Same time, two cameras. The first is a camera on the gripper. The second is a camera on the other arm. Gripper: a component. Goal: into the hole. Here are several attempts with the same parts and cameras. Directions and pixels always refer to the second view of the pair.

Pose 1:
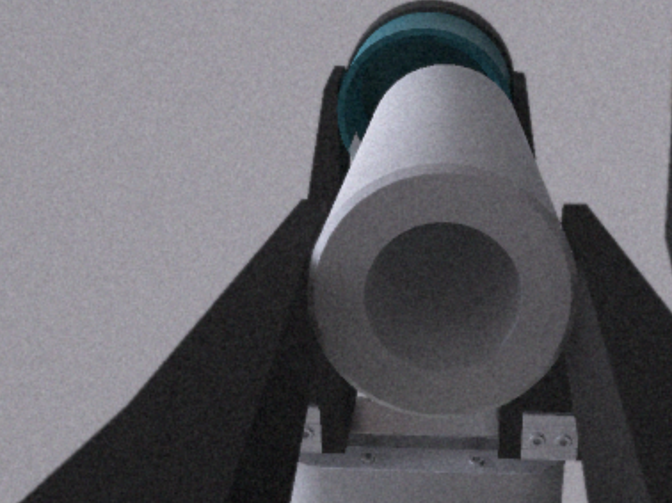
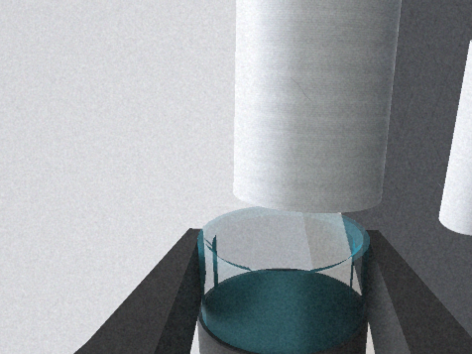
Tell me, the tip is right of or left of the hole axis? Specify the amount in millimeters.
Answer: 6.0 mm right
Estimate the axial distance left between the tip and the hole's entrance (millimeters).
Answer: 12.8

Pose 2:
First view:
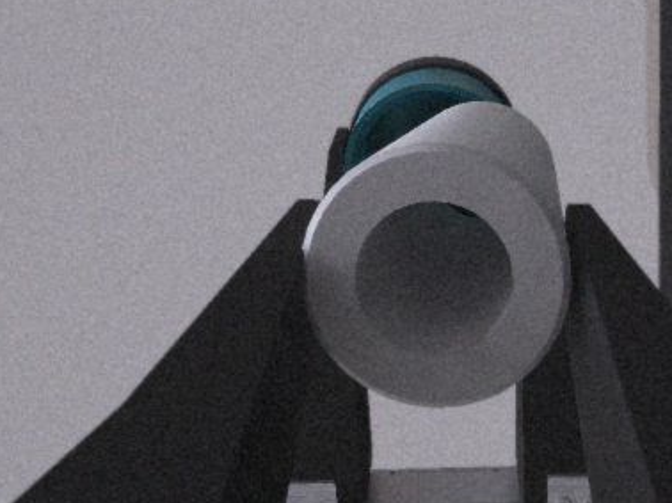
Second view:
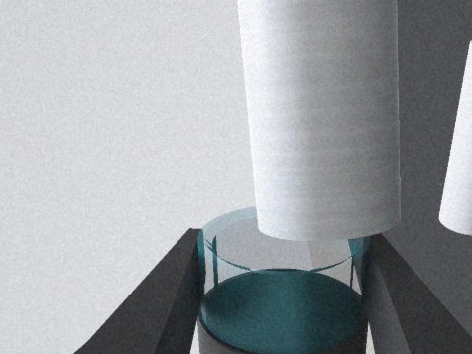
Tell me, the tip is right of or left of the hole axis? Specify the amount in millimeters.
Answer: 12.1 mm right
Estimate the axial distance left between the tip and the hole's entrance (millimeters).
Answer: 4.2

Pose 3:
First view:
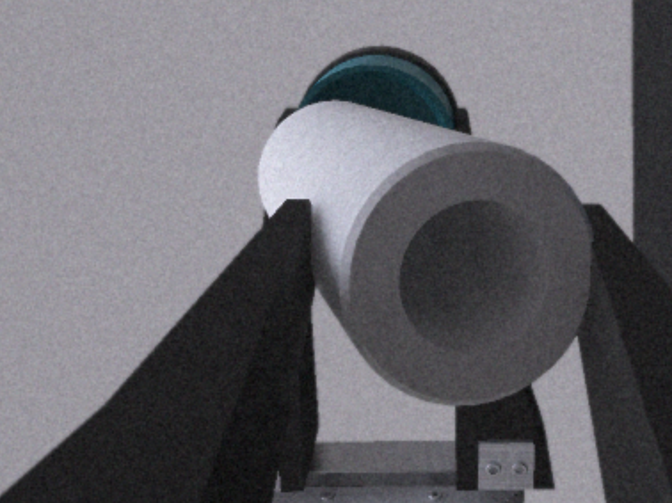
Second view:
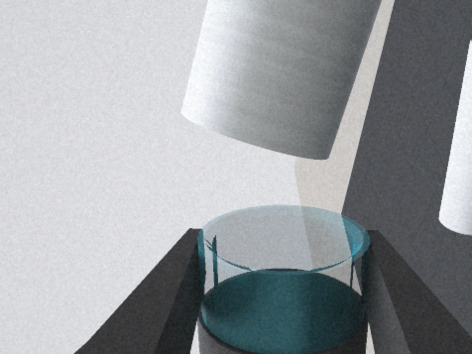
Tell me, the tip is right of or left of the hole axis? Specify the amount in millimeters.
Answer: 7.2 mm left
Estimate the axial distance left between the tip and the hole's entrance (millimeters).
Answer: 28.2

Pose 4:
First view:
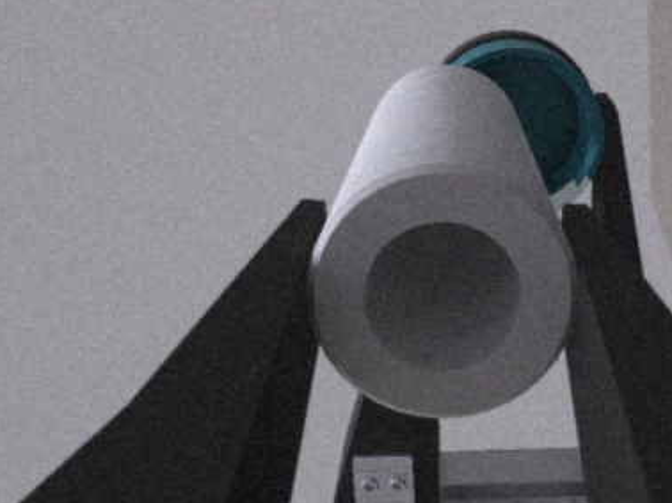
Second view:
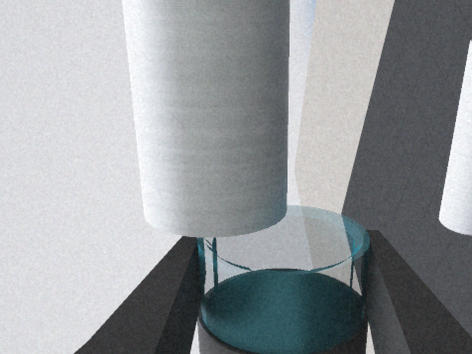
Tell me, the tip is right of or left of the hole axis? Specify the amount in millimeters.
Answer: 18.3 mm left
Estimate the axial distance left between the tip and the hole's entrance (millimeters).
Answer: 6.8
